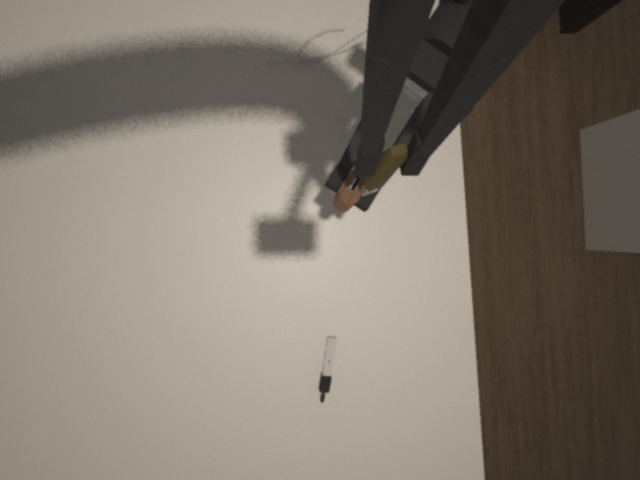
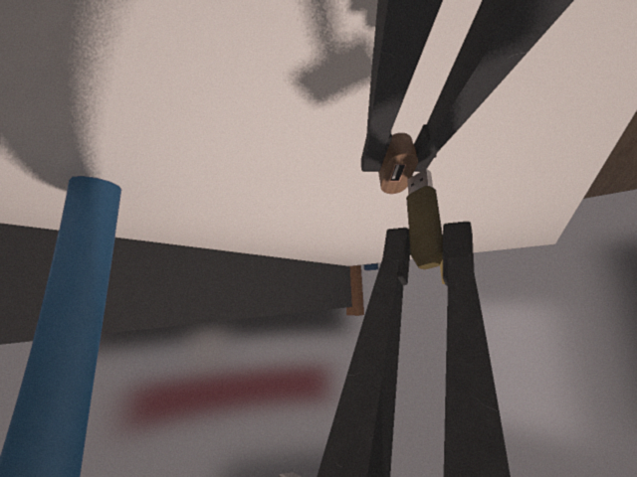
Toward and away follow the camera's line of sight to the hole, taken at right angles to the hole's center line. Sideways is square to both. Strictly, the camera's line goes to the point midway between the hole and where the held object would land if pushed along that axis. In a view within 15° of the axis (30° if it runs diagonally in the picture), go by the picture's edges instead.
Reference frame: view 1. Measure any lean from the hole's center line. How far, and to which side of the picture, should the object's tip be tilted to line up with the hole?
4.2° to the left
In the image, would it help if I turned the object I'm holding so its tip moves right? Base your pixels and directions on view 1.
No
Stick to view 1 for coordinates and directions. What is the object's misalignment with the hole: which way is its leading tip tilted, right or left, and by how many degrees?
Right, 4.2 degrees
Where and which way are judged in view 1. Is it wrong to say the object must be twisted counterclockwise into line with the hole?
No
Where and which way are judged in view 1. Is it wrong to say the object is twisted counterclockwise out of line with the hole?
Yes
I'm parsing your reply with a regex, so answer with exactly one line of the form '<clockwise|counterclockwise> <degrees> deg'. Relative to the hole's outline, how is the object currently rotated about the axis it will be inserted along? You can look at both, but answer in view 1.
clockwise 35.4 deg
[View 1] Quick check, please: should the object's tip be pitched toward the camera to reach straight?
Yes
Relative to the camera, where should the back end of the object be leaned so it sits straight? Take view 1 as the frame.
Away from the camera
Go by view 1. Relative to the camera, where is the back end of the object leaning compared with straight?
Toward the camera
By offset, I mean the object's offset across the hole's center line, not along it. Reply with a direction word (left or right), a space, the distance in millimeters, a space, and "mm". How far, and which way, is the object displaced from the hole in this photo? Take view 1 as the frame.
right 11 mm
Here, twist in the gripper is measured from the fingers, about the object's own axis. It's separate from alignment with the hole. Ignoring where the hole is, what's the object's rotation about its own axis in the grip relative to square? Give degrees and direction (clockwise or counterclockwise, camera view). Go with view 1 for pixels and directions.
22.6° counterclockwise
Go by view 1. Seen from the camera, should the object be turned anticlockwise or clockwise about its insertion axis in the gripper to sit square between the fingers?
Clockwise
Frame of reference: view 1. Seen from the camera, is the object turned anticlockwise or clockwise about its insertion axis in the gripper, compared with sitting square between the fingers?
Anticlockwise
